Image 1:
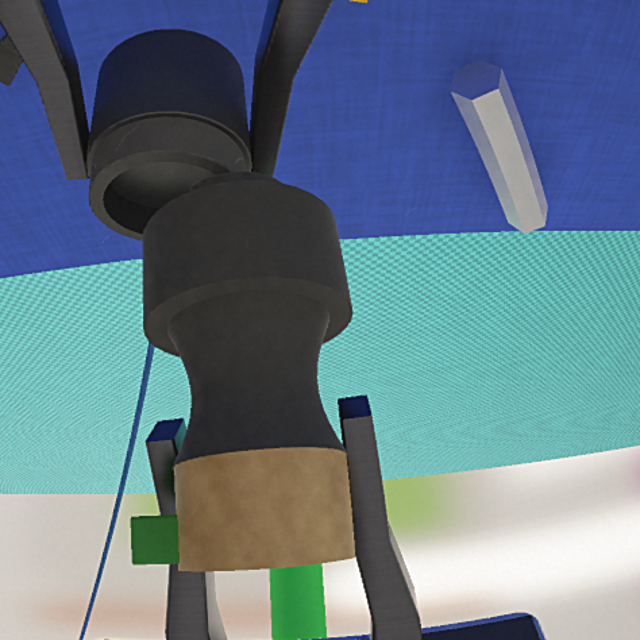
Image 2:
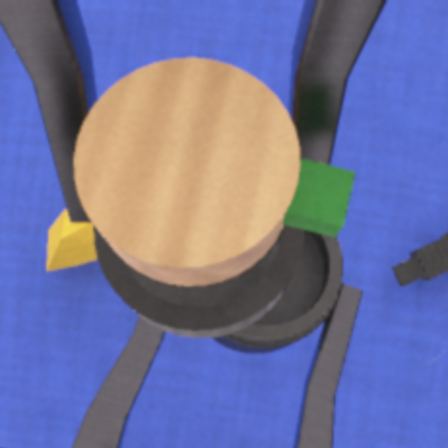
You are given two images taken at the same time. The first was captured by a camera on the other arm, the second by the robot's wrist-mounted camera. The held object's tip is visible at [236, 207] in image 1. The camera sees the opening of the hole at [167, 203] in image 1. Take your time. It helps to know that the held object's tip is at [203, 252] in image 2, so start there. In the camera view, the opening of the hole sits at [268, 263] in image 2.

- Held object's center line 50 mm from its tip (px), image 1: [257, 426]
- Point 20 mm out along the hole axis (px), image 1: [166, 278]
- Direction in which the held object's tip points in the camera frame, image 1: [-0.04, -0.94, 0.33]
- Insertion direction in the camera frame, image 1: [0.00, -0.95, 0.32]
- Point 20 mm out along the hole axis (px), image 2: [276, 248]
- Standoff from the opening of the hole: 3 mm
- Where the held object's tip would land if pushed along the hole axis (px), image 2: [203, 255]
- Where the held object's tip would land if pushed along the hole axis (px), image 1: [235, 196]
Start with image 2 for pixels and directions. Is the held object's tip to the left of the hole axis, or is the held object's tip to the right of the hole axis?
Left
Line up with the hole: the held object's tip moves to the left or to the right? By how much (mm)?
Right, 16 mm
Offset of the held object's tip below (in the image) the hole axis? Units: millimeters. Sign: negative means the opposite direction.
-2
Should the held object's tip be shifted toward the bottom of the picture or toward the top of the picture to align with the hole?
Down
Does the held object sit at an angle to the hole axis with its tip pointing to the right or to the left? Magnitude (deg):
Right, 2°
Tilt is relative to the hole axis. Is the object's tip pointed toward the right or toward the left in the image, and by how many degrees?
Toward the right, 2°
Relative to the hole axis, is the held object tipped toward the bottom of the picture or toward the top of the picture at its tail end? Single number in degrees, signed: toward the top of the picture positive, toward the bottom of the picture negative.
0
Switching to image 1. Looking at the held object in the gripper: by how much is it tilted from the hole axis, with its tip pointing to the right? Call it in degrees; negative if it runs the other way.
-2
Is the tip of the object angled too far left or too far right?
Too far left
